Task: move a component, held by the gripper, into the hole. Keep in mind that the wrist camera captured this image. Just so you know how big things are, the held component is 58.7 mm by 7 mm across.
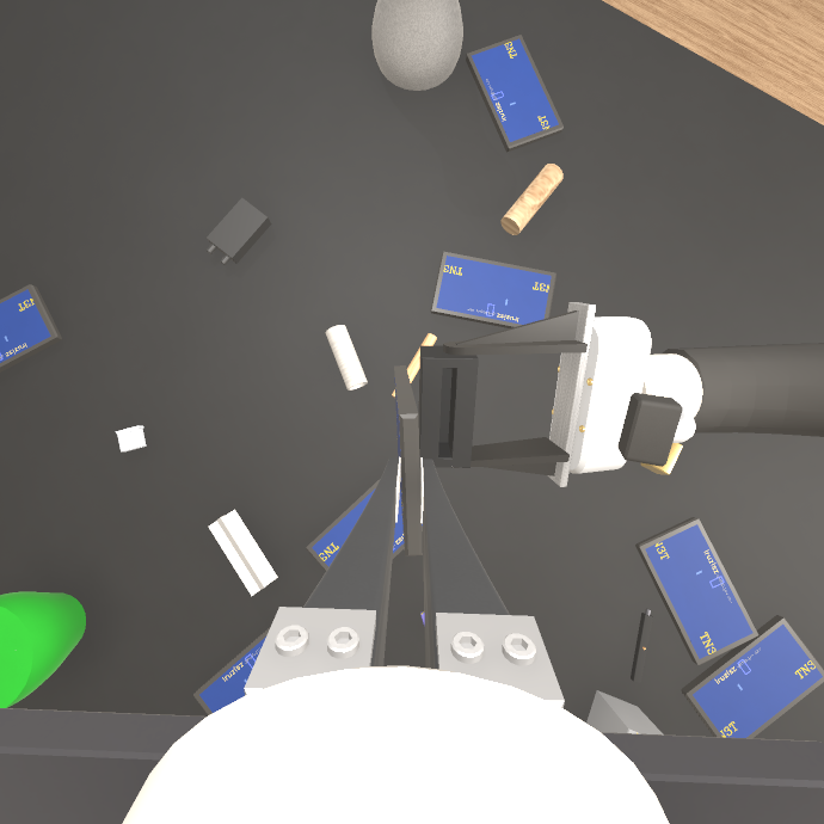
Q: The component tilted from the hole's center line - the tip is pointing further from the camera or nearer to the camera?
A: further

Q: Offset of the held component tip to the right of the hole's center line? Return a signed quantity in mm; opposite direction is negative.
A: -28.1

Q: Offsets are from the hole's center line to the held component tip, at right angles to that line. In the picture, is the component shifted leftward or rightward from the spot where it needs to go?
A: It's shifted leftward.

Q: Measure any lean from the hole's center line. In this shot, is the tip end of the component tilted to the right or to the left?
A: It's tilted to the left.

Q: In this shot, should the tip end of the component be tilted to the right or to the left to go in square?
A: It should be tilted to the right.

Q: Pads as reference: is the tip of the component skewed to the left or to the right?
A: left

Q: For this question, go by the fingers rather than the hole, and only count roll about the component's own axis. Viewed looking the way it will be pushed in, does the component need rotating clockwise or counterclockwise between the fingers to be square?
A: clockwise

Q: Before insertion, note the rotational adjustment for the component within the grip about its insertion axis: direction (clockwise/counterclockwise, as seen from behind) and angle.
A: Clockwise, 4°

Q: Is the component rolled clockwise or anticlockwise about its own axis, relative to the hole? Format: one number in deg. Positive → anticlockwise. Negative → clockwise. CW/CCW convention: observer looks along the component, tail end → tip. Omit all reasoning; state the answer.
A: 3

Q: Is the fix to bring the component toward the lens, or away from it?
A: Away from the lens, 6.4 mm.

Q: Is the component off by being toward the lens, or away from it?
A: Toward the lens, 6.4 mm.

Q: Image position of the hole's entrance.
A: [447, 415]

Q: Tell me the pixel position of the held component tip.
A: [401, 412]

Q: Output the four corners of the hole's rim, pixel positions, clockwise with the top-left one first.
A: [442, 368], [456, 368], [451, 458], [438, 458]

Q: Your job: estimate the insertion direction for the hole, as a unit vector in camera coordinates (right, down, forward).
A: [0.00, -0.34, 0.94]

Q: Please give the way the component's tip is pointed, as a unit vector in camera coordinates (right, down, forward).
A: [-0.04, -0.27, 0.96]

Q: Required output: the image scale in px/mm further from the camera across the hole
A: 1.5

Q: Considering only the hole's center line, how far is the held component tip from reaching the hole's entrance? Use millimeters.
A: 2.5 mm

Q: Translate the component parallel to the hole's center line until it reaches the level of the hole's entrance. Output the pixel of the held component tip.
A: [401, 410]

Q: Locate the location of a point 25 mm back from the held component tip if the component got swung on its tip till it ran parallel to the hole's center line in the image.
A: [401, 427]
